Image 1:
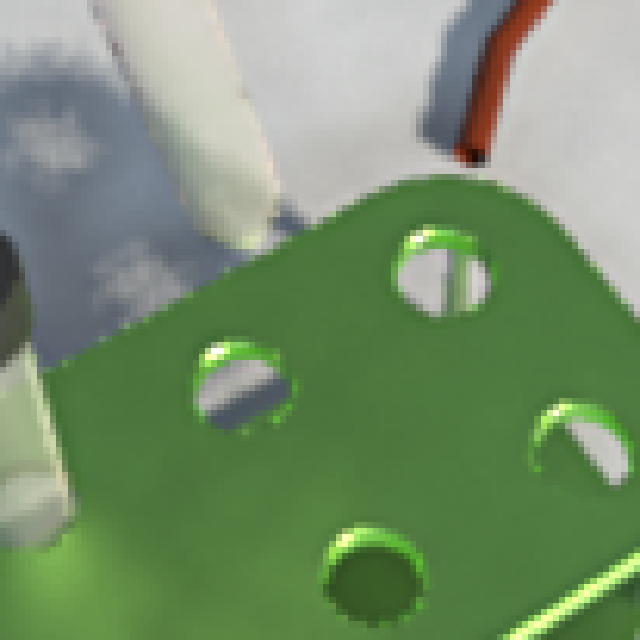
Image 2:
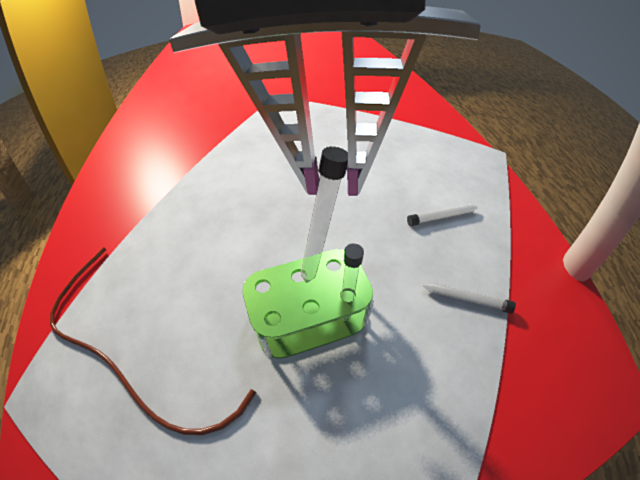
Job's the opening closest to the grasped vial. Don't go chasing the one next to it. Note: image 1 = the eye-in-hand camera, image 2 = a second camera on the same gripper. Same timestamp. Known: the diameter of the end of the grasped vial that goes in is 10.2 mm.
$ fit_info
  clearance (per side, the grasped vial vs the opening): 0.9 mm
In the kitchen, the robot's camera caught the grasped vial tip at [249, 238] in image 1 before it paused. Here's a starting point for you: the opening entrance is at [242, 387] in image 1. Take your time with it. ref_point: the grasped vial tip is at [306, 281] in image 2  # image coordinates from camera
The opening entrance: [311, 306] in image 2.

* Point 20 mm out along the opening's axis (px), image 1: [236, 306]
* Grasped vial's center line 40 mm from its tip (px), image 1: [166, 38]
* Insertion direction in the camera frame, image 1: [0.17, 0.60, 0.79]
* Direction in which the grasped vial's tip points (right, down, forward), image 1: [0.32, 0.53, 0.79]
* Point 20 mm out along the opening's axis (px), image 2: [310, 293]
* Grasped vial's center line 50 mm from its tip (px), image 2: [318, 229]
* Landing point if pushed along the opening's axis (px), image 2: [308, 306]
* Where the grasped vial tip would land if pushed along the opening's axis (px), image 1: [260, 387]

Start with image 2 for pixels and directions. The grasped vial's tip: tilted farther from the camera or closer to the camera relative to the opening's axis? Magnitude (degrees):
Closer, 1°

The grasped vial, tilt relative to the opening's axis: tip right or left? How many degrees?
Left, 9°

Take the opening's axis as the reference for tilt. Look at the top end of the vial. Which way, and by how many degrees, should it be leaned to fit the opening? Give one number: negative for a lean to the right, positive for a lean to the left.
+9°

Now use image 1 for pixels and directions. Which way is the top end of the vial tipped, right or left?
It's tipped left.

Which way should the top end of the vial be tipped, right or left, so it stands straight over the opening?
It should be tipped right.
